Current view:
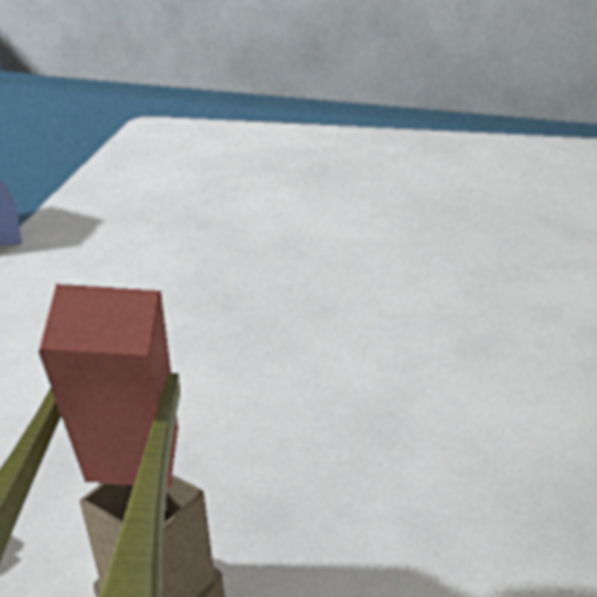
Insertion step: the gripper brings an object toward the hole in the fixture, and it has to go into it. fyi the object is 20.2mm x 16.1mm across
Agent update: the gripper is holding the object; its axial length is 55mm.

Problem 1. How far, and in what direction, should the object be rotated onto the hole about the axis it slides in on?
34 degrees clockwise
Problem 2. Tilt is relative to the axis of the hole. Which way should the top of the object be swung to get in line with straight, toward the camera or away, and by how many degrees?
Away from the camera, 21°
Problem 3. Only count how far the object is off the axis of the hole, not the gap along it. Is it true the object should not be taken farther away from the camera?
Yes
